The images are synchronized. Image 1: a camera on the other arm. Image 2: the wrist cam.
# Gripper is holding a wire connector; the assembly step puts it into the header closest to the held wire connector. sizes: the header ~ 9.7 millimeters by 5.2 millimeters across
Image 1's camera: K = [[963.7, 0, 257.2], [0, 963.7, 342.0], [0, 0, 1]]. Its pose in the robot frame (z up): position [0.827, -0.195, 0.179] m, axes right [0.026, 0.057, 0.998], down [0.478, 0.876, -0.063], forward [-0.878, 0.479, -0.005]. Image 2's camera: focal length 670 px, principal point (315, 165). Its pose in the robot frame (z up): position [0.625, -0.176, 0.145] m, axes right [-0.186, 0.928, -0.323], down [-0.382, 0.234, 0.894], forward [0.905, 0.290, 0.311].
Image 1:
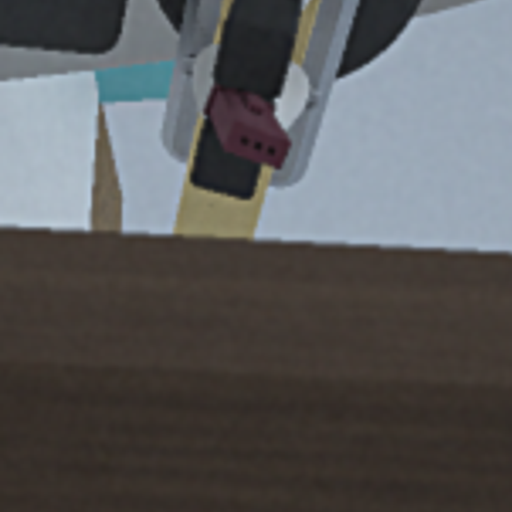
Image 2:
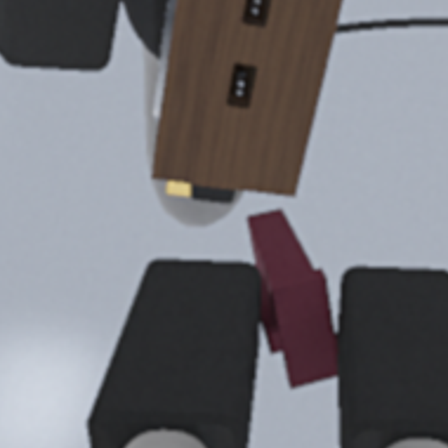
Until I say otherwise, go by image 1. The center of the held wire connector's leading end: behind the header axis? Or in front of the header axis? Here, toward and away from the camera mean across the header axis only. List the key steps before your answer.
Image 1: tip at (258, 146), header at (262, 418)
Image 2: tip at (270, 245), header at (241, 86)
Let g be the gap along the axis, d the offset away from image 1's camera, and s the offset to the right in image 1
s ≈ -1.0 mm
In image 1 it looks 37.9 mm out along the axis: 0.55 g - 0.84 d - 0.01 s = 37.9
In image 2 it looks -1.3 mm across the axis (right is positive): 0.9 d - 0.44 s = -1.3
Solving: g = 65.9 mm, d = -1.9 mm
Answer: In front
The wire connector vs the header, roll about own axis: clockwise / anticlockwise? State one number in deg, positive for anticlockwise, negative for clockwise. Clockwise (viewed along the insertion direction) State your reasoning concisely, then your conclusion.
Across its tip, its midline runs from (252, 160) to (264, 131)
Matched to the header, that would run from (257, 161) to (259, 130)
So it's rolled about 20° anticlockwise
Answer: +20
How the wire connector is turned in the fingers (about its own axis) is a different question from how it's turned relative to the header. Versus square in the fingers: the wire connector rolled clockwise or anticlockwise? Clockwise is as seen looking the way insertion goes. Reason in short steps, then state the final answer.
Across its tip, its midline runs from (252, 160) to (264, 131)
Square in the fingers, that would run from (254, 161) to (261, 130)
So it's rolled about 11° anticlockwise
Answer: Anticlockwise
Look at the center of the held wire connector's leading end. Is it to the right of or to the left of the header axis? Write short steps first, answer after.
Tip at (258, 146), header at (262, 418)
Gap along the axis ≈ 66.4 mm
Pushed straight in, it lands at (251, 398)
Its miss has a component of 12.0 px to the left
Scale that way ≈ 12.55 px/mm
Offset = 12.0 / 12.55 = 1.0 mm
Answer: Left
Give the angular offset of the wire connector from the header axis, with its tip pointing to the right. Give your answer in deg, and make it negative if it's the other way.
+9
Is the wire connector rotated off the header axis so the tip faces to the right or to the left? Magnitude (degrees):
Right, 9 deg
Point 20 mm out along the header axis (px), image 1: (263, 306)
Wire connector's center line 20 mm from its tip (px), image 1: (239, 110)
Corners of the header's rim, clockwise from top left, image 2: (233, 61), (258, 66), (249, 109), (225, 105)
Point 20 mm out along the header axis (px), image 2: (250, 119)
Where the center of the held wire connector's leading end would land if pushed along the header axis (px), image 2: (234, 80)
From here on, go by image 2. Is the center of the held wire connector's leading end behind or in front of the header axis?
In front
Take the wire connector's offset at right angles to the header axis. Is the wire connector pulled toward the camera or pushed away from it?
pulled
